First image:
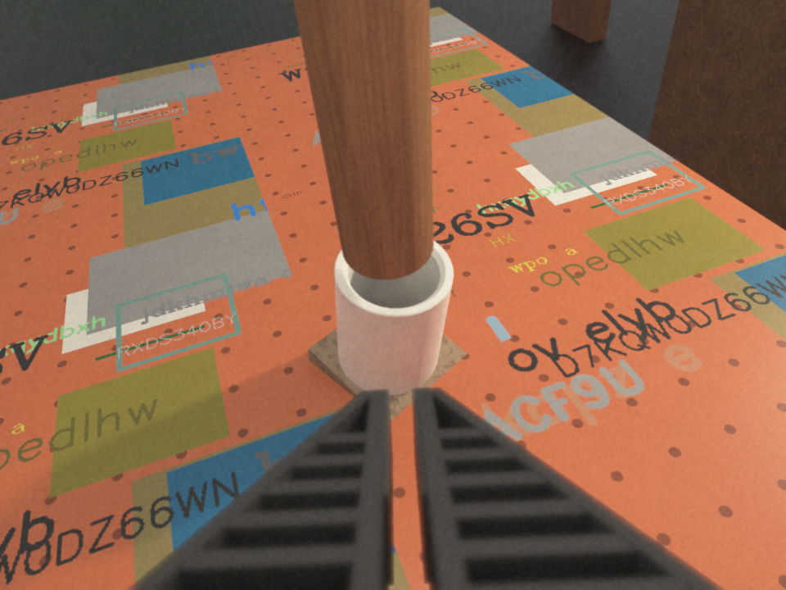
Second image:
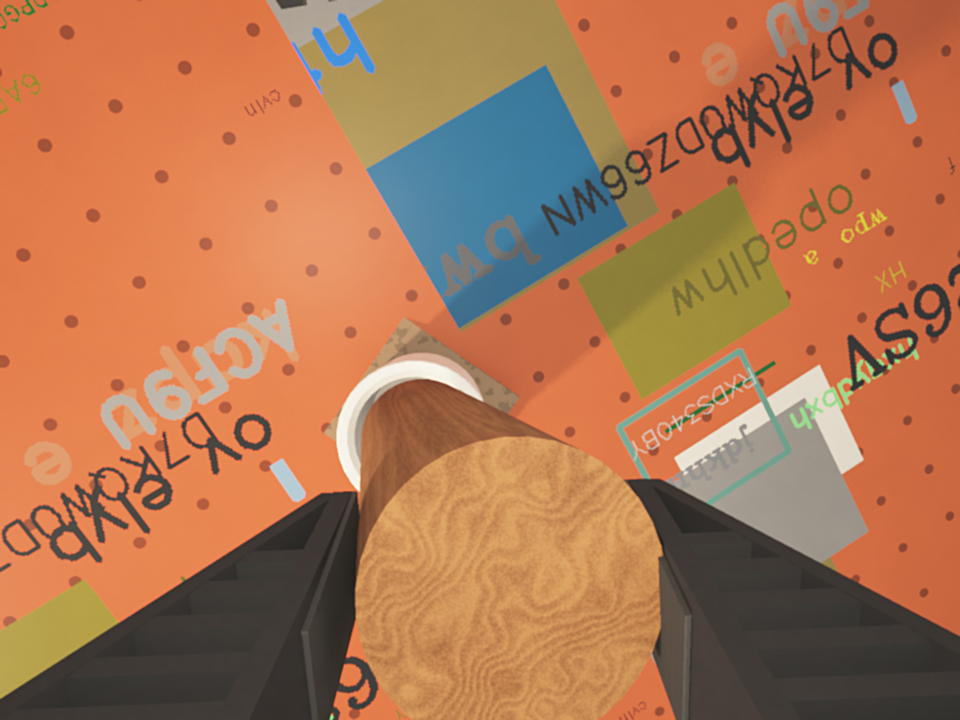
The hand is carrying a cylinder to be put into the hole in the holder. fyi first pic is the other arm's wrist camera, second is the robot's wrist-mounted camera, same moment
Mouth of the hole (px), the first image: (394, 268)
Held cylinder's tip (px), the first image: (387, 245)
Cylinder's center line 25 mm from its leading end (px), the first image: (381, 185)
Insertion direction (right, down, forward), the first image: [-0.05, 0.64, 0.77]
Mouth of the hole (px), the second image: (414, 437)
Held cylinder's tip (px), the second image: (422, 439)
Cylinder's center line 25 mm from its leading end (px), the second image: (430, 453)
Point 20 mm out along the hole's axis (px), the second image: (410, 450)
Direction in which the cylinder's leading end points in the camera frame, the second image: [-0.15, -0.02, 0.99]
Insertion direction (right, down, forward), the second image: [-0.04, -0.05, 1.00]
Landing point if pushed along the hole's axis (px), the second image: (424, 431)
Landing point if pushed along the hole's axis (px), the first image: (386, 270)

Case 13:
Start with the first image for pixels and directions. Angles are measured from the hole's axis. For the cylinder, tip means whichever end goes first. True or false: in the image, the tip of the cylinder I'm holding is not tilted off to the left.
True

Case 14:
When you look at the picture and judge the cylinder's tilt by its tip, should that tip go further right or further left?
The tip should go further left.

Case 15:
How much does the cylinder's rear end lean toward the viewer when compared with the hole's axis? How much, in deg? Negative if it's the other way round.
+0.7

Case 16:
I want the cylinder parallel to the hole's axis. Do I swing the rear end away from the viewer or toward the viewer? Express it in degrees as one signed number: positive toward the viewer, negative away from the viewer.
-0.7

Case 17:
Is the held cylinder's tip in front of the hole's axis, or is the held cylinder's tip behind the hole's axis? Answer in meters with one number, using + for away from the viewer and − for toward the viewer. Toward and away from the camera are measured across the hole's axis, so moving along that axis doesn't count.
-0.0012

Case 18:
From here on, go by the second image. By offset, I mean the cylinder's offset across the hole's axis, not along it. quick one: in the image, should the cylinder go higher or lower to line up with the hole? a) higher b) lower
b
